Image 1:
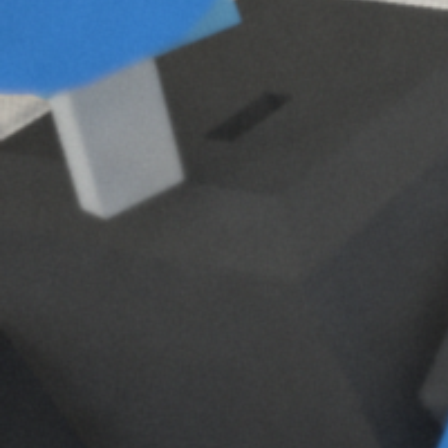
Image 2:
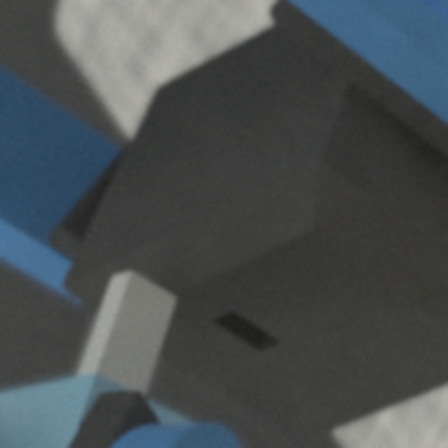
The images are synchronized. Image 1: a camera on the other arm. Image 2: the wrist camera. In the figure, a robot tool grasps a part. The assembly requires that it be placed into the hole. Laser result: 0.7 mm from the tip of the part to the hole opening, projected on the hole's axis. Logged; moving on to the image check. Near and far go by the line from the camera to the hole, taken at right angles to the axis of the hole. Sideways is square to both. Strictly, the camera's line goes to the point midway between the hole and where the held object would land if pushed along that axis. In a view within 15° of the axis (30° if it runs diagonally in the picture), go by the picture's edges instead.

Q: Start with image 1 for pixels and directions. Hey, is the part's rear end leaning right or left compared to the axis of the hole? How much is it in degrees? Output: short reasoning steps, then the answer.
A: Leading end at (134, 194)
10 mm back along its center line: (81, 3)
If it were straight, that would be at (34, 12)
The difference has a component of 46.7 px right
At about 30.36 px/mm, that's 46.7 / 30.36 = 1.5 mm
Its rear end leans asin(1.5 / 10) = 9° that way, so its leading end points left
Answer: 9 deg right

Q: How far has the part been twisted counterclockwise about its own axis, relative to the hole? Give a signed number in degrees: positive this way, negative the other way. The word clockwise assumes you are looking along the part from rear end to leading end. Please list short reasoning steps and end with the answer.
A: Across its leading end, its midline runs from (93, 215) to (173, 175)
Matched to the hole, that would run from (97, 216) to (169, 174)
So it's rolled about 8° clockwise
Answer: -8

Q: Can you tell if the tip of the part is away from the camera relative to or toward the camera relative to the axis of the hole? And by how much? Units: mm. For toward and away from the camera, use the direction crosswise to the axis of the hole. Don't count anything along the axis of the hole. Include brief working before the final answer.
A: Image 1: leading end at (134, 194), hole at (249, 116)
Image 2: leading end at (145, 286), hole at (246, 331)
Let g be the gap along the axis, d the offset away from image 1's camera, and s the offset to the right in image 1
s ≈ -5.4 mm
In image 1 it looks -1.6 mm out along the axis: 0.88 g + 0.48 d + 0.02 s = -1.6
In image 2 it looks -6.2 mm across the axis (right is positive): 0.91 d + 0.42 s = -6.2
Solving: g = 0.7 mm, d = -4.3 mm
Answer: 4.3 mm toward
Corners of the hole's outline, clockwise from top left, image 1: (201, 137), (265, 91), (295, 96), (232, 142)
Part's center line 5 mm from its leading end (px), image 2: (120, 358)
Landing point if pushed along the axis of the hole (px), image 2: (149, 277)
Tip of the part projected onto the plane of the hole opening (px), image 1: (140, 206)
